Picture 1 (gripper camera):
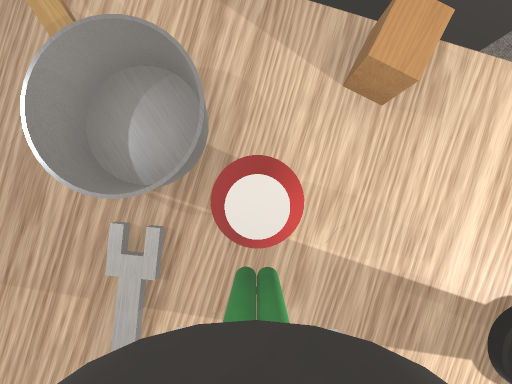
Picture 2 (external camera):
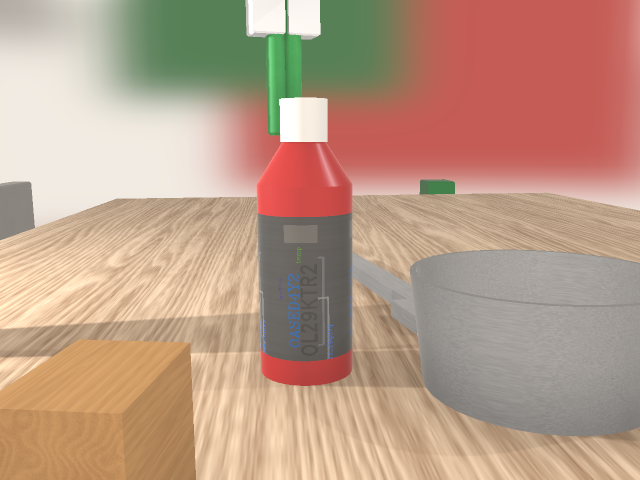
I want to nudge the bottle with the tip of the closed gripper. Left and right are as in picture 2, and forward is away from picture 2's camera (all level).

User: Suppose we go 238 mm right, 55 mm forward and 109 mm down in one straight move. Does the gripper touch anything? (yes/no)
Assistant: no
